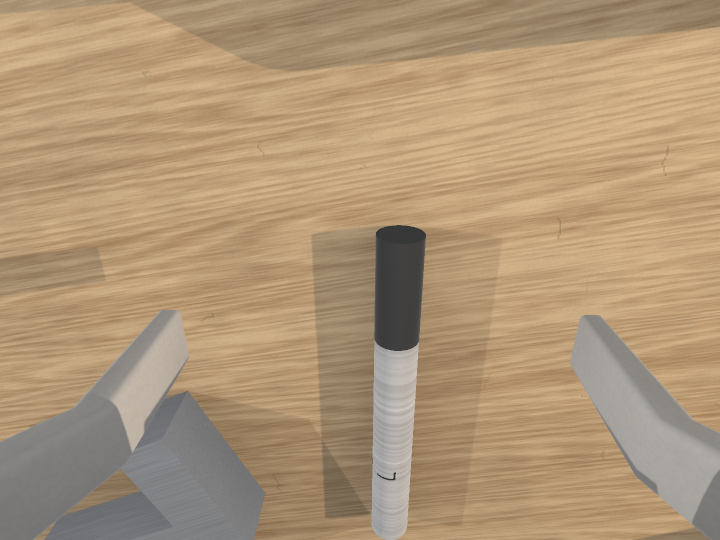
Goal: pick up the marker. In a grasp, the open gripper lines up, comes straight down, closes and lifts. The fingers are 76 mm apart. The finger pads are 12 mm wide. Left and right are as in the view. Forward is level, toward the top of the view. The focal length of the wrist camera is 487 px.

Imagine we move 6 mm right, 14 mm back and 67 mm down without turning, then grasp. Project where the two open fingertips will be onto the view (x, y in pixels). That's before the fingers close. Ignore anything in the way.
(282, 257) and (513, 259)

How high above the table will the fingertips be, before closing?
8 mm

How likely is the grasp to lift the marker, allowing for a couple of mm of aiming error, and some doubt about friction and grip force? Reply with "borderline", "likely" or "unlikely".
likely

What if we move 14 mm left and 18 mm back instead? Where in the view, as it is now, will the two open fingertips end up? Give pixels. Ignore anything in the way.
(134, 403) and (491, 410)

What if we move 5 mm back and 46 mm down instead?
(245, 259) and (512, 261)

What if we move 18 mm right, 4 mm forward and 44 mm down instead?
(304, 235) and (585, 237)

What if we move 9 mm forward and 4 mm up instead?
(169, 305) and (592, 311)
